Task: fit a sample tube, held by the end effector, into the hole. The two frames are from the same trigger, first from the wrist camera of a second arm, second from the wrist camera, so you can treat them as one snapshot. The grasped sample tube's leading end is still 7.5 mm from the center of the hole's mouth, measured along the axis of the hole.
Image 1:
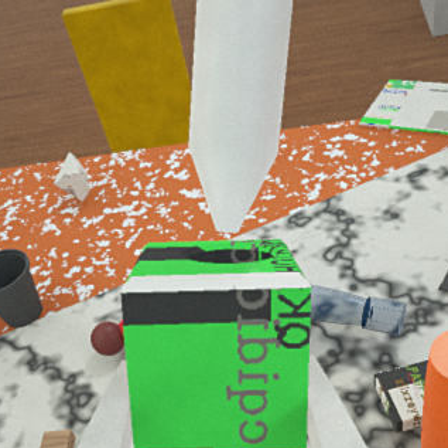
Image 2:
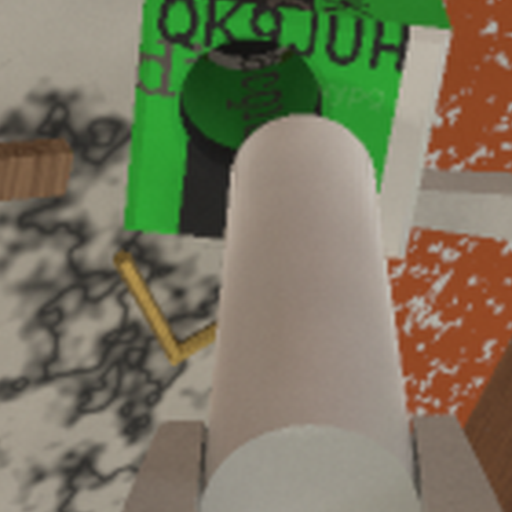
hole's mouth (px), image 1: (230, 252)
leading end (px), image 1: (227, 231)
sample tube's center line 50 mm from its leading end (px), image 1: (243, 21)
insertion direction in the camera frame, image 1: [0.02, 0.94, 0.35]
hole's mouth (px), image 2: (251, 110)
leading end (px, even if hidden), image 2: (302, 140)
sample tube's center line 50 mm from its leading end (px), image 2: (304, 260)
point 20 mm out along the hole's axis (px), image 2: (254, 162)
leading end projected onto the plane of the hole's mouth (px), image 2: (299, 121)
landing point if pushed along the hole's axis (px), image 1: (227, 259)
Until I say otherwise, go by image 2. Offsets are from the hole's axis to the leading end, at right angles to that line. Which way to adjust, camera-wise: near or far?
Near.
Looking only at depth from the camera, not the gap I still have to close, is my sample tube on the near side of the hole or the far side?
It's on the far side.
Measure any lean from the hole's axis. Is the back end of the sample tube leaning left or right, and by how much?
Left, 2°
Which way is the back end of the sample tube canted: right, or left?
It's canted left.
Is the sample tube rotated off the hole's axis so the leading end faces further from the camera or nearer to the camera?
further
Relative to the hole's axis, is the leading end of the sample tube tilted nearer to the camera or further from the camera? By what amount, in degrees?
further, 6 deg
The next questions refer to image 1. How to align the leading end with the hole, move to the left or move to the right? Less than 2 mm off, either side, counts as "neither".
neither
